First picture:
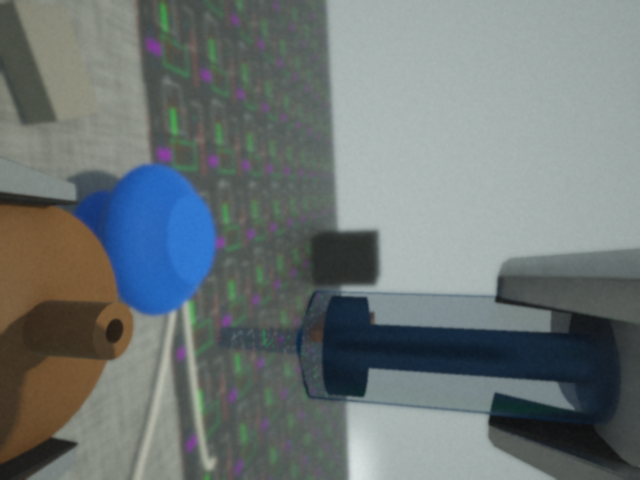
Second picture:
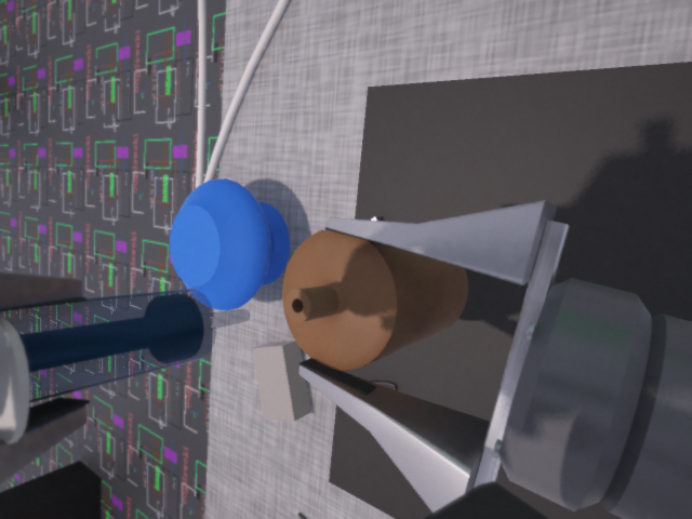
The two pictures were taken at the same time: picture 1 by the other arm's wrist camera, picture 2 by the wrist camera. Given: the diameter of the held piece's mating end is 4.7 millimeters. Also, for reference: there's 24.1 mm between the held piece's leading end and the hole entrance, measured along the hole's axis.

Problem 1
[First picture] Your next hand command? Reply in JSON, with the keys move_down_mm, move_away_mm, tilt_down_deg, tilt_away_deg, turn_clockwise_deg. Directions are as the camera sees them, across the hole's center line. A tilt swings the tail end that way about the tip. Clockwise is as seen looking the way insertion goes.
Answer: {"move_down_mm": 0.0, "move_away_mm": 0.2, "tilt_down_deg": 0, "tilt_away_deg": 0, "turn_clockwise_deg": 0}
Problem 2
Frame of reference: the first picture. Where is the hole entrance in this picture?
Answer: [114, 331]
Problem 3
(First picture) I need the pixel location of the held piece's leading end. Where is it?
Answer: [221, 337]
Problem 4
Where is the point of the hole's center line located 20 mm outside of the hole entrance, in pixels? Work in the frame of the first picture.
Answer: [202, 336]
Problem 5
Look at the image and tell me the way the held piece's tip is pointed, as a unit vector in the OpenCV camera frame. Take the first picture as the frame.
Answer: [-0.97, 0.00, 0.22]
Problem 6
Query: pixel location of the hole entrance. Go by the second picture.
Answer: [297, 305]
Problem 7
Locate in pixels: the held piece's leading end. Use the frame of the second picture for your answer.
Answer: [245, 315]
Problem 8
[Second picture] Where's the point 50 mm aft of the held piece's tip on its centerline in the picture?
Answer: [67, 346]
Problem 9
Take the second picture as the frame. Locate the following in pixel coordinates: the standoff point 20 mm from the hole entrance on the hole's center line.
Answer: [255, 313]
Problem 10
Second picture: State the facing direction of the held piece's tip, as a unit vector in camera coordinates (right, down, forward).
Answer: [0.57, -0.03, 0.82]
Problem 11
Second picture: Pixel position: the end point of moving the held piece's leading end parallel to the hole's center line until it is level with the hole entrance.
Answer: [297, 306]
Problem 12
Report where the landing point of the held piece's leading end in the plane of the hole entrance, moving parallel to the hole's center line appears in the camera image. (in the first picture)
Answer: [114, 331]
